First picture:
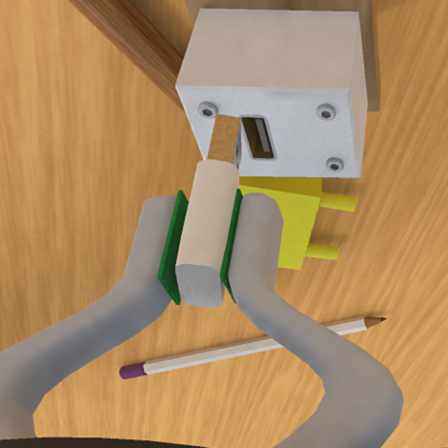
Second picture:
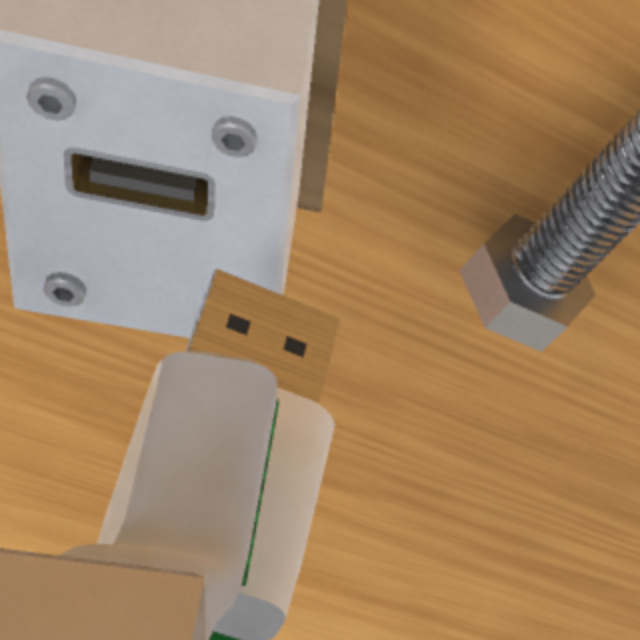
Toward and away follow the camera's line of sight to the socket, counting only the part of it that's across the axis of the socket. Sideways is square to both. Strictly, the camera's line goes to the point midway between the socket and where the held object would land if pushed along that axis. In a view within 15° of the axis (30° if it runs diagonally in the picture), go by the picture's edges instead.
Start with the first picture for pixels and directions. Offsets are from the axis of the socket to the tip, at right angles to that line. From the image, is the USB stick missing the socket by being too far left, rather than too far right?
Yes
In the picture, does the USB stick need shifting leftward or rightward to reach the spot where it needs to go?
It needs shifting rightward.
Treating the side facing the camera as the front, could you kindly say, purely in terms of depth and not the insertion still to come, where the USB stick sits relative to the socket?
In front of it
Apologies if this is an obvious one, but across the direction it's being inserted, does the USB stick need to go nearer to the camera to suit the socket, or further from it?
further
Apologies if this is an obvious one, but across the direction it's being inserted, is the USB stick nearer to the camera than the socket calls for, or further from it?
nearer
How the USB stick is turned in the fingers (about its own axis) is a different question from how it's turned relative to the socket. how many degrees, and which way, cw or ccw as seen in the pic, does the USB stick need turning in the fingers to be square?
15.1° ccw
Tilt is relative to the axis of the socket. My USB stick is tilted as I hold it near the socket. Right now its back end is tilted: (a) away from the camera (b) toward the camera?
a
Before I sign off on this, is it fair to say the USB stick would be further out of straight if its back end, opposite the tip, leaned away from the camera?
Yes
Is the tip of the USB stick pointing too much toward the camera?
Yes
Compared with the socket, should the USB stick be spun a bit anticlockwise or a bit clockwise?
anticlockwise
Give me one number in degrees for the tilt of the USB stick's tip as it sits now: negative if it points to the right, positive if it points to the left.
+1.8°
